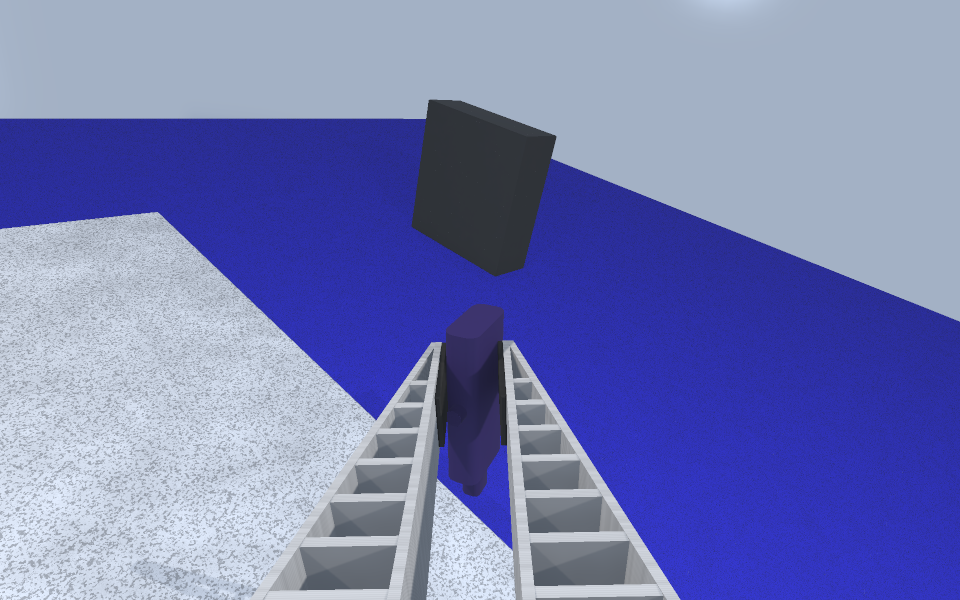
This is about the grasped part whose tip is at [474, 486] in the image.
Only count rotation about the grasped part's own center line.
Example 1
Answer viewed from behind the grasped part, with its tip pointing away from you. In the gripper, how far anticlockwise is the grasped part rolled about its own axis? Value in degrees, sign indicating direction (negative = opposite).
-24
